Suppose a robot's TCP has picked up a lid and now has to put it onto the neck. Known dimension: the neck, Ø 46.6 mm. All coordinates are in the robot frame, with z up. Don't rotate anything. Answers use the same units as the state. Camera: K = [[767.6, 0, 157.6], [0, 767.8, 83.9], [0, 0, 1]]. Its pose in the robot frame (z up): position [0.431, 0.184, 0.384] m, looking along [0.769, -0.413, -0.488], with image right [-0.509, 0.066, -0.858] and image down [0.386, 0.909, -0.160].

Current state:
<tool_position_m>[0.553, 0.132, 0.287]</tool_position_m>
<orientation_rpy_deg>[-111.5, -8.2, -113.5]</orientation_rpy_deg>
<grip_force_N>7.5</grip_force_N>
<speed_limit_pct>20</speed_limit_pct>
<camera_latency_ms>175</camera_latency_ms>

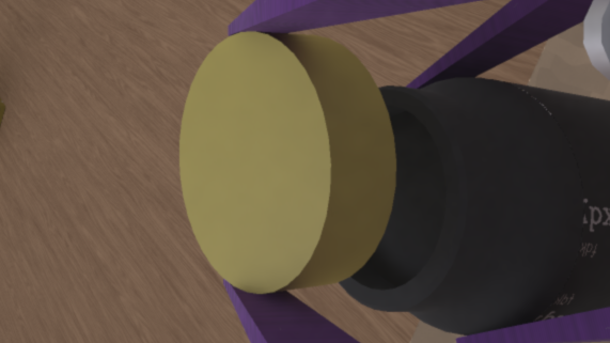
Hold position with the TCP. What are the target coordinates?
[0.553, 0.132, 0.287]
